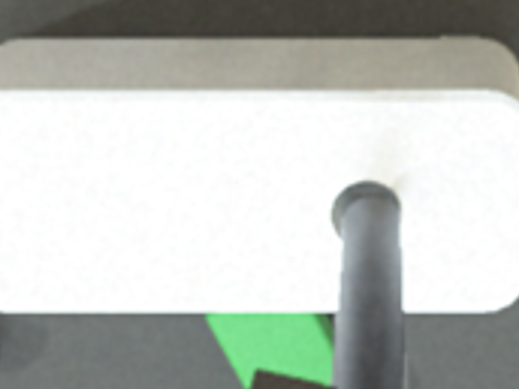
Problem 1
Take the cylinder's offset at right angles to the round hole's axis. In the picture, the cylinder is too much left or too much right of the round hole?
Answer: Too much right

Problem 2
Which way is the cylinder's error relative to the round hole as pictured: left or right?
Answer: Right
